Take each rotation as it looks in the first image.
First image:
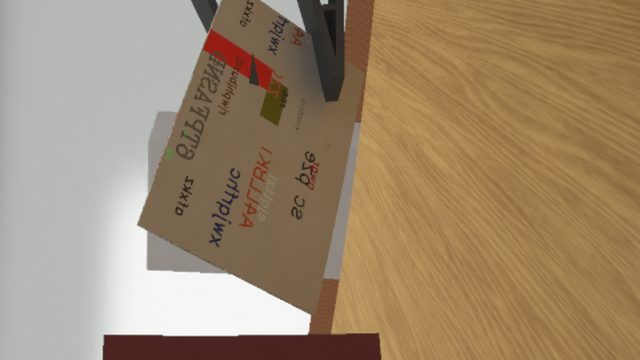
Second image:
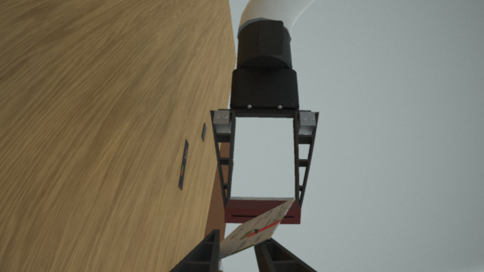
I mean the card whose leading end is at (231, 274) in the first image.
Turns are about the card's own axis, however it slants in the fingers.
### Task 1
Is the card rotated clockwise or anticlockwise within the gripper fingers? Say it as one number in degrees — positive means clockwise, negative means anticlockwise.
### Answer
31.9

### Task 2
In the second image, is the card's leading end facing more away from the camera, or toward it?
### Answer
away
